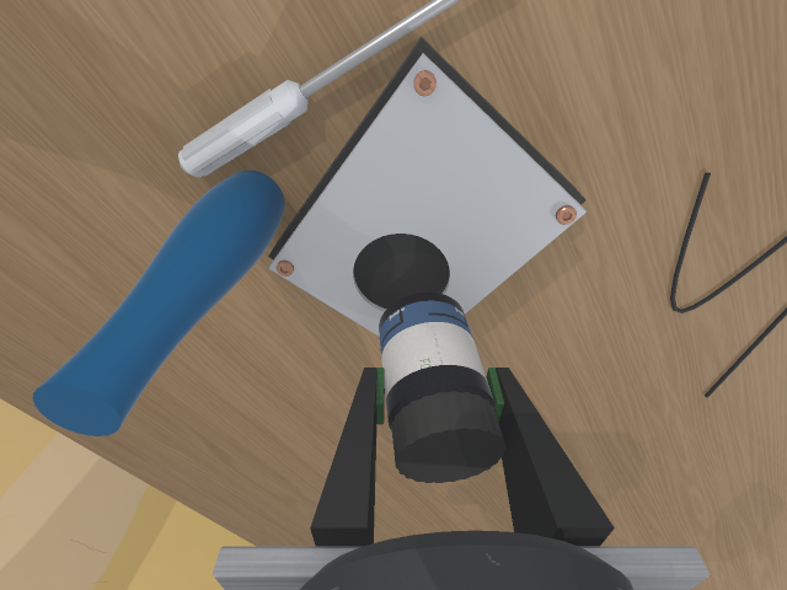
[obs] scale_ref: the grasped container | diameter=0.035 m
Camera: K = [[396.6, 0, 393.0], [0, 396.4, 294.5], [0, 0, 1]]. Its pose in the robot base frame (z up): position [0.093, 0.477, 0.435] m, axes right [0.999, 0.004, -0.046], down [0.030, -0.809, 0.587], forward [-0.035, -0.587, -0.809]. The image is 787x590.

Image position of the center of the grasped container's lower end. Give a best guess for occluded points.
[421, 321]
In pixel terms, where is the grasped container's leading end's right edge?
[458, 318]
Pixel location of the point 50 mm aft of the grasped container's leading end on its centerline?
[445, 434]
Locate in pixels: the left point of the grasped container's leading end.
[383, 324]
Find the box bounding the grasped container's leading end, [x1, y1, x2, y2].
[383, 292, 458, 346]
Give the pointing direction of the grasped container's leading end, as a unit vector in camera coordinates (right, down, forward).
[-0.10, -0.66, 0.75]
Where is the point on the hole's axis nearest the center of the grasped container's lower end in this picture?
[400, 293]
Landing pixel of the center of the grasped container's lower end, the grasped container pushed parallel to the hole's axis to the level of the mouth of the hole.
[420, 304]
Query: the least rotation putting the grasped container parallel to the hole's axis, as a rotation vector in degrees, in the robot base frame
[-5, -8, 0]
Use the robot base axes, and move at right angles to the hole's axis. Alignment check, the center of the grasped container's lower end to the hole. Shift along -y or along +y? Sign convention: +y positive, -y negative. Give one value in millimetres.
14.0
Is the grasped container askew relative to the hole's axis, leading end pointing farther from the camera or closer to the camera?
Closer
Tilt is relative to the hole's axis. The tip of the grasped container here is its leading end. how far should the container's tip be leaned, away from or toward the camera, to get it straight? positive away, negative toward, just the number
+5.4°
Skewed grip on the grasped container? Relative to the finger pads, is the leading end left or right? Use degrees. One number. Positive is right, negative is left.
-5.7
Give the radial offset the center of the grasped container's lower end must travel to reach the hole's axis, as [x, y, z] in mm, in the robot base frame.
[-8.7, 14.0, 0.0]
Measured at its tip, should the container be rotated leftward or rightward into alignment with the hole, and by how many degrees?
Rightward, 8.3°
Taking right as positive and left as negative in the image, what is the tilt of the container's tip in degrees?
-8.3°
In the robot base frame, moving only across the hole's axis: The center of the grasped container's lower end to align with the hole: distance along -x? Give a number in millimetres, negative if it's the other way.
8.7
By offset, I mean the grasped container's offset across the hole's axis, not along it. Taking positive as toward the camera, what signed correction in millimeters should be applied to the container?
+14.1 mm
